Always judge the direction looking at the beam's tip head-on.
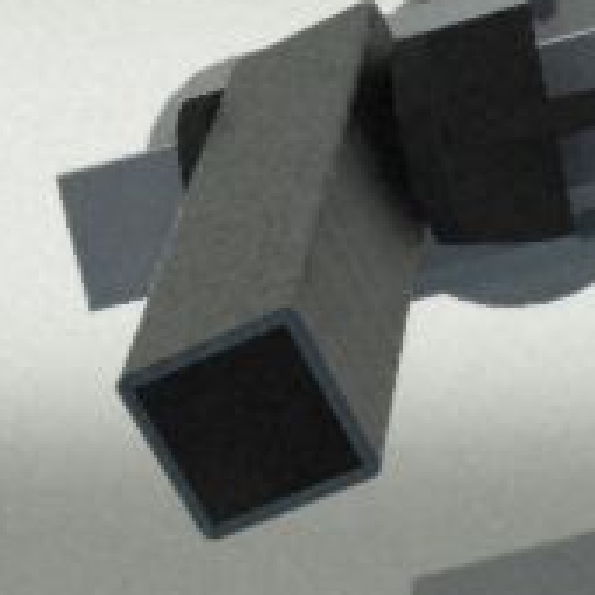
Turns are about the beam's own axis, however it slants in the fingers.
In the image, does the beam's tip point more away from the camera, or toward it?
Toward

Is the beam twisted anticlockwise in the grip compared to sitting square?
Yes
